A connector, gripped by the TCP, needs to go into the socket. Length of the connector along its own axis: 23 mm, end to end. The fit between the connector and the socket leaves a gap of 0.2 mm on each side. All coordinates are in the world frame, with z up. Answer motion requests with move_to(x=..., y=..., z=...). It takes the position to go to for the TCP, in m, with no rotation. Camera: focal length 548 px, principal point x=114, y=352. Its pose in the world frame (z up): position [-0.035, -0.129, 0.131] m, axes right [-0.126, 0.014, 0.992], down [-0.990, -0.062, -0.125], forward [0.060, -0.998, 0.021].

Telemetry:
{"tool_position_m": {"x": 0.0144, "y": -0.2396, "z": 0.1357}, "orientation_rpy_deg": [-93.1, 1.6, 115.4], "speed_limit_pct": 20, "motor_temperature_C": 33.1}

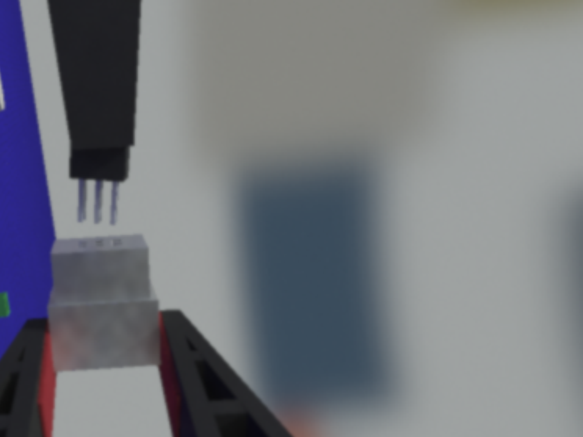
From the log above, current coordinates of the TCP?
{"x": 0.0144, "y": -0.2396, "z": 0.1357}
